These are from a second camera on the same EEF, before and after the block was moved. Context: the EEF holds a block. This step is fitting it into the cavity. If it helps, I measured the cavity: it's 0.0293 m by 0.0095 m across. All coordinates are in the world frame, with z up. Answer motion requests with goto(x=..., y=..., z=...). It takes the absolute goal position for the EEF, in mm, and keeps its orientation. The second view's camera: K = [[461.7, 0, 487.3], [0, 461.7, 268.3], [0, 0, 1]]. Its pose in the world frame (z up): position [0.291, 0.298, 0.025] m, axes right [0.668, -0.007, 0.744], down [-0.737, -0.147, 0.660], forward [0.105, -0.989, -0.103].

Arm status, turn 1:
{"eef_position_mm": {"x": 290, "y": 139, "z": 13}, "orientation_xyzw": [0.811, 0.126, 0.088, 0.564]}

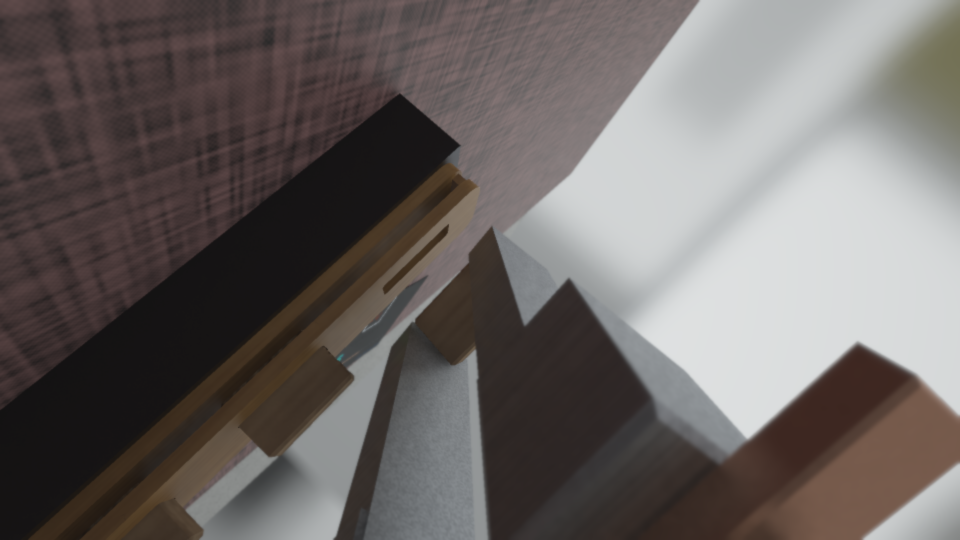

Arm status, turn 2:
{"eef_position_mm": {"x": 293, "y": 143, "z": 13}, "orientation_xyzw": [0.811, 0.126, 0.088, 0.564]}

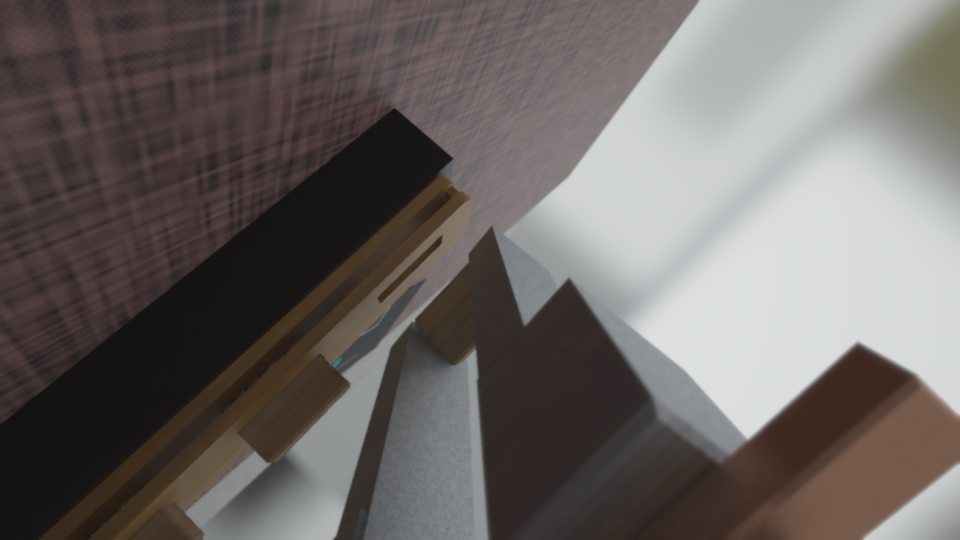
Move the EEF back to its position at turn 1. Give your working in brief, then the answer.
Now at {"x": 293, "y": 143, "z": 13}
Move by {"x": -3, "y": -4, "z": 0}
x: 293 - 3 = 290
y: 143 - 4 = 139
z: 13 + 0 = 13
So: goto(x=290, y=139, z=13)

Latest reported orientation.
[0.811, 0.126, 0.088, 0.564]
